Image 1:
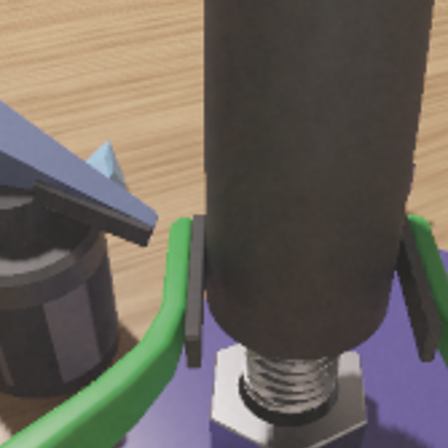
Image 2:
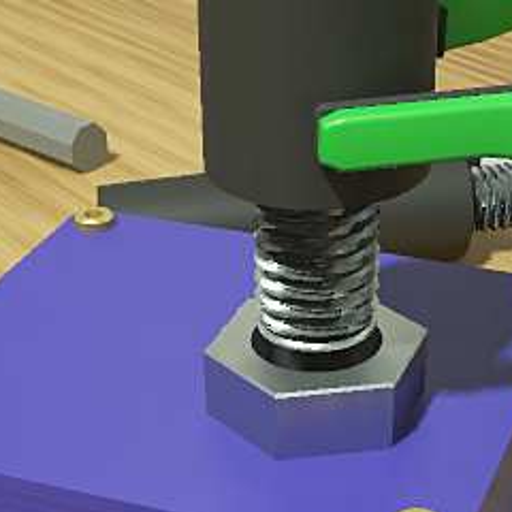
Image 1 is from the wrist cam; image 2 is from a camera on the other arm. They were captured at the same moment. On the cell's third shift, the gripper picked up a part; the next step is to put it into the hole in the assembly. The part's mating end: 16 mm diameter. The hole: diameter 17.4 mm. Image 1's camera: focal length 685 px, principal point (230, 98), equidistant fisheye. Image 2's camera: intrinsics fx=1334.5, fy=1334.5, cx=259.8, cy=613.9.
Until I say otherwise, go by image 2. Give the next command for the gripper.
It's lined up and straight, so push it straight in.
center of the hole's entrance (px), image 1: (288, 385)
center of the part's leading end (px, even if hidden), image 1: (289, 378)
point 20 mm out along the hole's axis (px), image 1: (296, 307)
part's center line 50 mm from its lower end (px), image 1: (310, 127)
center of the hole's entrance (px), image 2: (316, 338)
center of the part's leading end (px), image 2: (316, 324)
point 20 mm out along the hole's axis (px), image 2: (316, 191)
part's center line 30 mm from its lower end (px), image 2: (317, 91)
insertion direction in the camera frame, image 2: [0.02, 0.76, 0.65]
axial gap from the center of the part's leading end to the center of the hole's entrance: 2 mm
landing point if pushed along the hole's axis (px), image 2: (316, 338)
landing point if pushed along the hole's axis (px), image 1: (288, 385)
